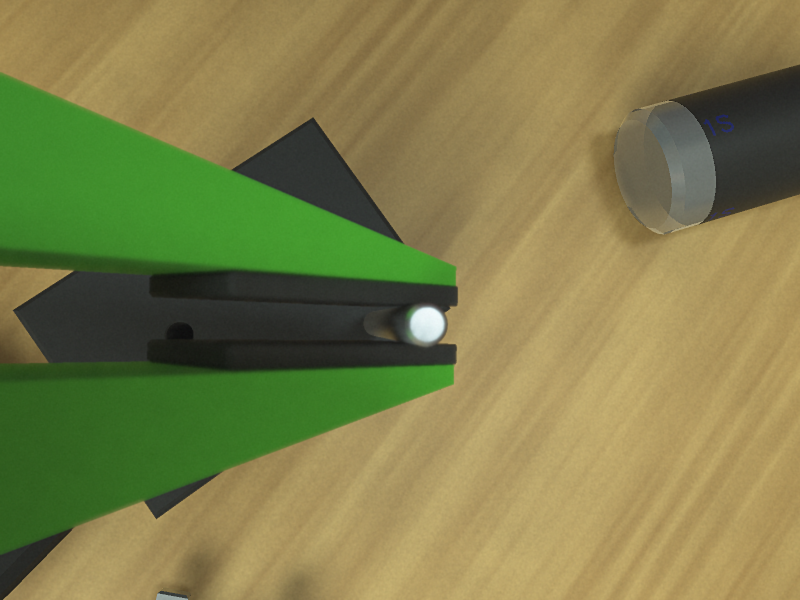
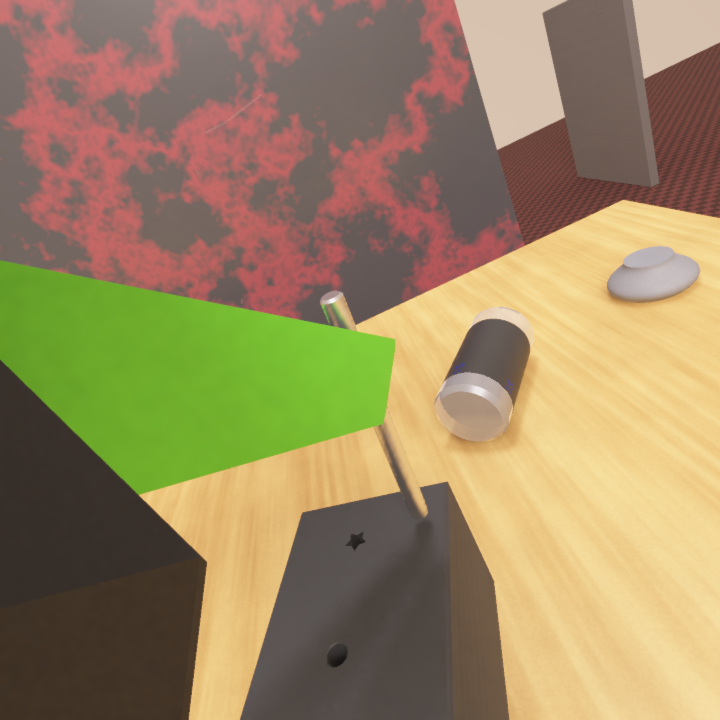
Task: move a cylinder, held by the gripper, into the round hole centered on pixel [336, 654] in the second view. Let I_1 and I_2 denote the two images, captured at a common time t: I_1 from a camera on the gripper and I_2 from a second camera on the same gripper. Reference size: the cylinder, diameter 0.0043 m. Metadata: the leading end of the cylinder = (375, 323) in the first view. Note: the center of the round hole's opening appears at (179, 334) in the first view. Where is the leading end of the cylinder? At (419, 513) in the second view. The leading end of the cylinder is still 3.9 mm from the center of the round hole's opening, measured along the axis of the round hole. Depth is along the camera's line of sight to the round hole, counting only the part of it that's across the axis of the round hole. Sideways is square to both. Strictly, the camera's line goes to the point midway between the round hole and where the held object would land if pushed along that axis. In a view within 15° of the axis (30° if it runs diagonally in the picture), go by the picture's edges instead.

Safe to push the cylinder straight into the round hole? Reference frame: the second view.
No. Swing the cylinder's tail end 3° to the left and 5° further from the camera, pivoting on its tip. Move the cylinder 31 mm to the left and 14 mm nearer to the camera. Then slide it straight in.
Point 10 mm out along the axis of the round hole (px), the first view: (169, 329)
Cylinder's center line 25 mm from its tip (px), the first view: (390, 323)
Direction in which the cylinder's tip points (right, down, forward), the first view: [-0.12, 0.03, 0.99]
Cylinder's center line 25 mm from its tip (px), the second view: (387, 435)
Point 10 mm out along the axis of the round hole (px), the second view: (314, 625)
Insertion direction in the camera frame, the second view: [0.40, 0.81, 0.43]
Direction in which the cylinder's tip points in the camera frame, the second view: [0.33, 0.80, 0.50]
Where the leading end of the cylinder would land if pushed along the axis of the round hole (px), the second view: (425, 524)
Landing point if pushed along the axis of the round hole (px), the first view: (374, 325)
